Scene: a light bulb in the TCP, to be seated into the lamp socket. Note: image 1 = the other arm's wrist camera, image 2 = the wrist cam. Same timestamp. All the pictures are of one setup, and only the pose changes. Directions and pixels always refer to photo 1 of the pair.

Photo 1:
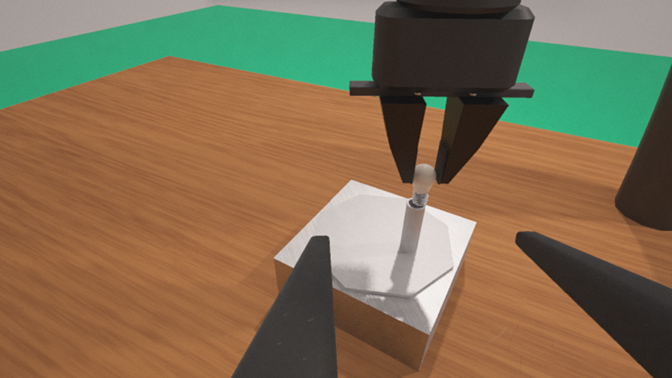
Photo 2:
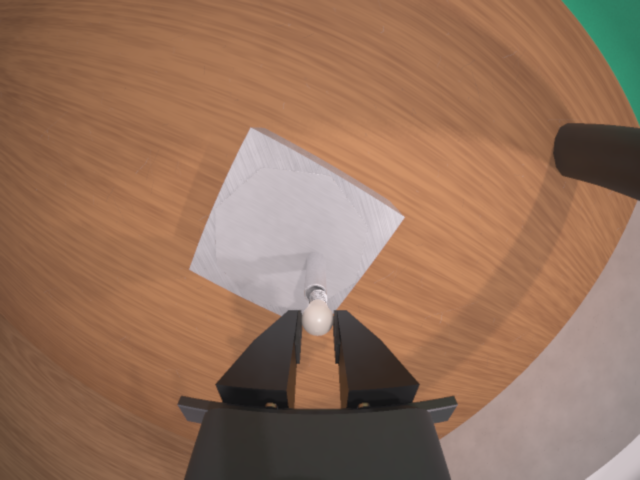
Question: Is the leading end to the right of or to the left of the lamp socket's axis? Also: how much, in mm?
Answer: right, 2 mm
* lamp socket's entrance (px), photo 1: (416, 203)
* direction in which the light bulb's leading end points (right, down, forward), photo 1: [0.01, 0.81, 0.58]

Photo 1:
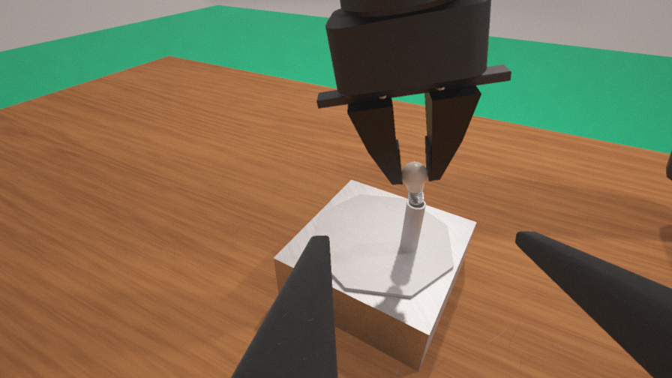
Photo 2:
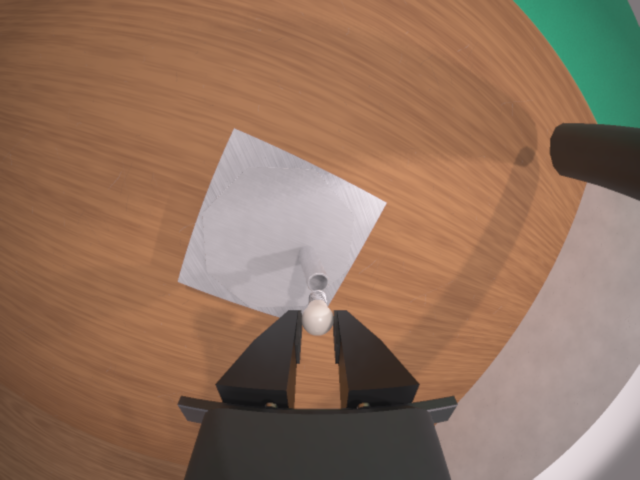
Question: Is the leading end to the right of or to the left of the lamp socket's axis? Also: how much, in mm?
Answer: left, 1 mm
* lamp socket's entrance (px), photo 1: (416, 203)
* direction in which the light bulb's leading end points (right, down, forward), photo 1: [0.18, 0.79, 0.58]

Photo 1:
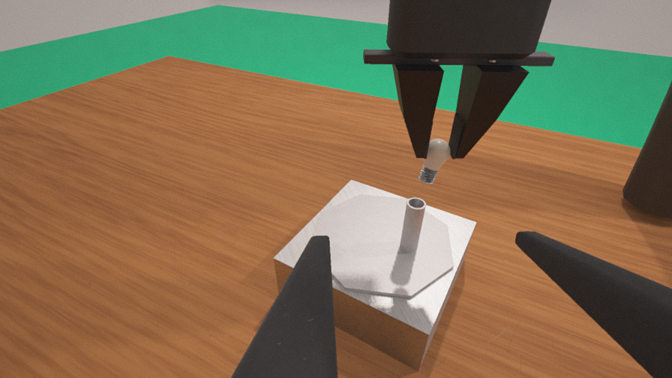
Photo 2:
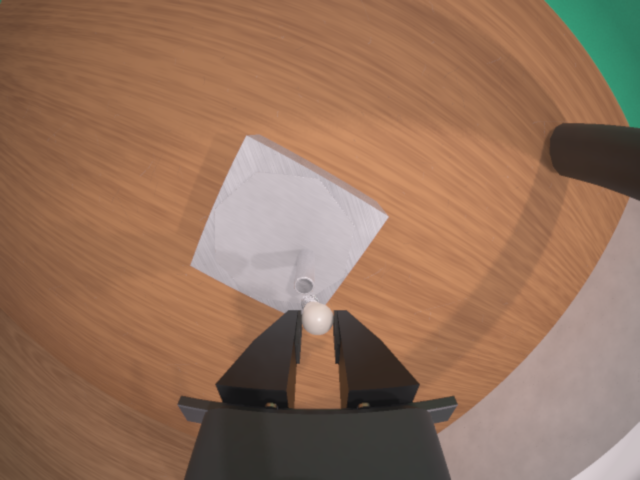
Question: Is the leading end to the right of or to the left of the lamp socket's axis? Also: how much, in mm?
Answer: right, 4 mm
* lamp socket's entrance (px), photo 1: (416, 203)
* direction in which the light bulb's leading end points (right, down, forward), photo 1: [-0.24, 0.87, 0.43]

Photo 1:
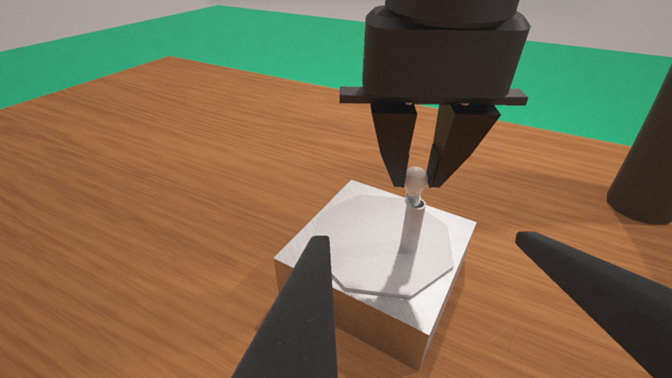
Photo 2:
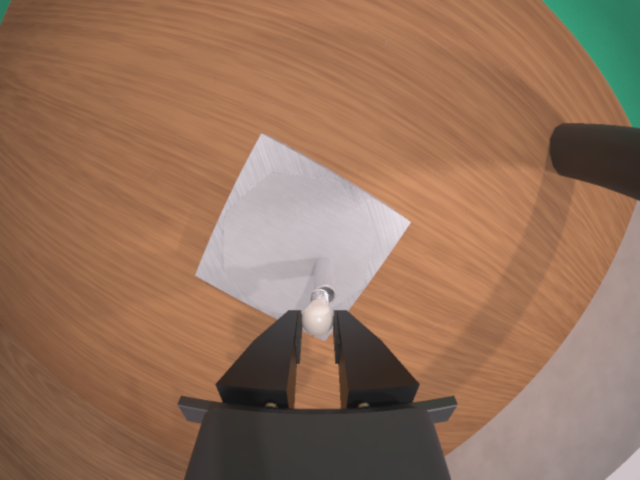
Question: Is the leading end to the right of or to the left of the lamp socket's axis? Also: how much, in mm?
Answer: left, 3 mm
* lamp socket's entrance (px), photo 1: (416, 203)
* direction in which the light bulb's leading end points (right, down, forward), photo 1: [0.05, 0.74, 0.67]

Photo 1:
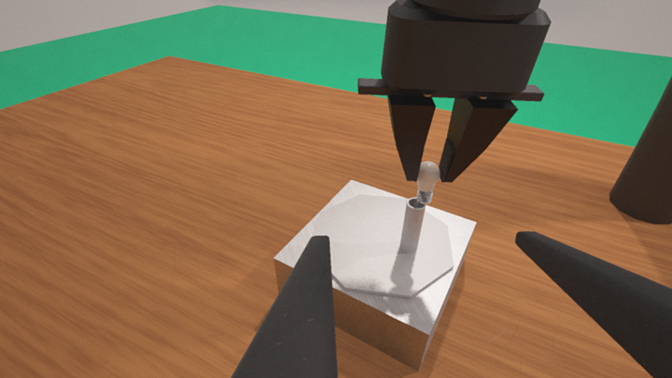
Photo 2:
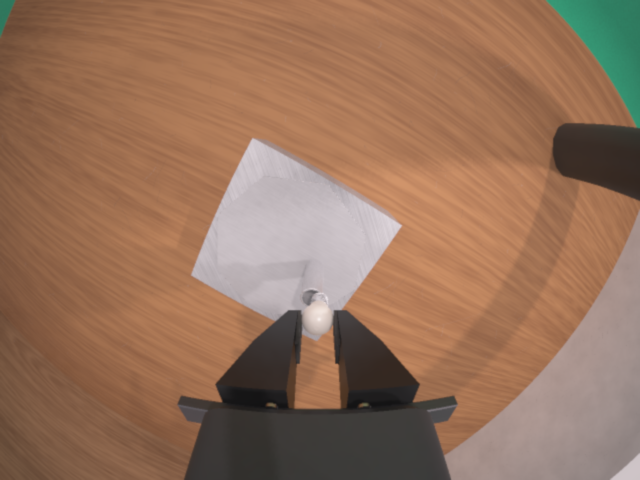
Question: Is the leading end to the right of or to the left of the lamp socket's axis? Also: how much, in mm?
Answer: right, 5 mm
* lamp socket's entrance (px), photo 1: (416, 203)
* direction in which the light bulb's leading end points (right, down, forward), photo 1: [0.03, 0.84, 0.54]

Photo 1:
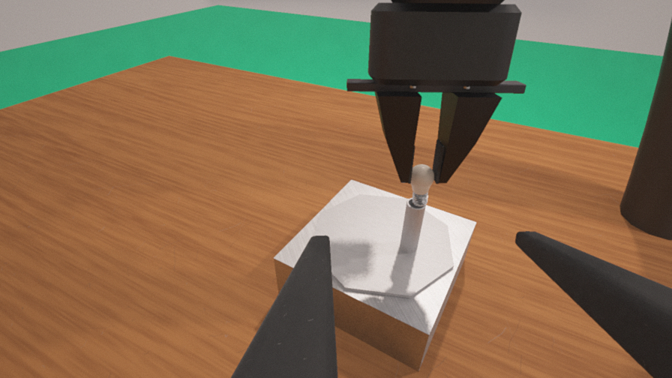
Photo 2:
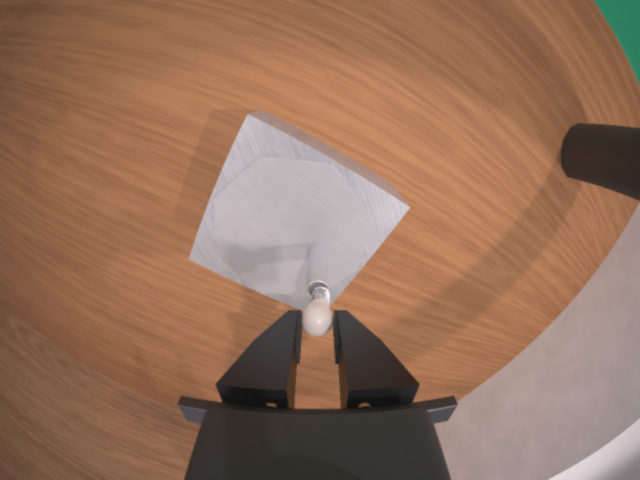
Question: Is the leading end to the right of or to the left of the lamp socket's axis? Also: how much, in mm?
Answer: right, 2 mm
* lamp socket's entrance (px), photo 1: (416, 203)
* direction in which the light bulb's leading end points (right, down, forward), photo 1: [0.09, 0.80, 0.59]
